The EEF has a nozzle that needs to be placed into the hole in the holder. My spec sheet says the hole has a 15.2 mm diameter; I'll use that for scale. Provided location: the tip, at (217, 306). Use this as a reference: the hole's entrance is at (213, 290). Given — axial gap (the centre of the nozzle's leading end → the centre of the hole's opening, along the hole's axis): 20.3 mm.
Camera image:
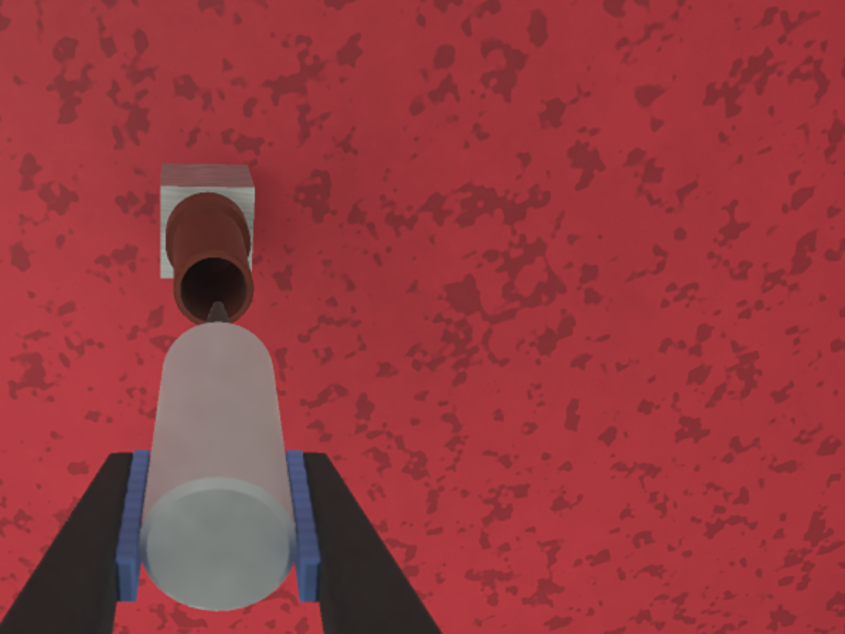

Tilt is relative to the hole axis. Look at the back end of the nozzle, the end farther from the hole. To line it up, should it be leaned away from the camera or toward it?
Away
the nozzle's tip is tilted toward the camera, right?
no
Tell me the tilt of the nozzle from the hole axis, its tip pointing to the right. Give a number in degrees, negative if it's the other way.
2
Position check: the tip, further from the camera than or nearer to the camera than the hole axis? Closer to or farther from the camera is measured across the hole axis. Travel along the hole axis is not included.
Nearer
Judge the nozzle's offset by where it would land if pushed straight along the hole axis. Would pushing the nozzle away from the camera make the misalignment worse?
No
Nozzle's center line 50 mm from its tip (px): (217, 406)
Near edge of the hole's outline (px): (209, 257)
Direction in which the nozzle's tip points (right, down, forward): [0.00, -0.46, 0.89]
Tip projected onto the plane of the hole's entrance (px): (214, 275)
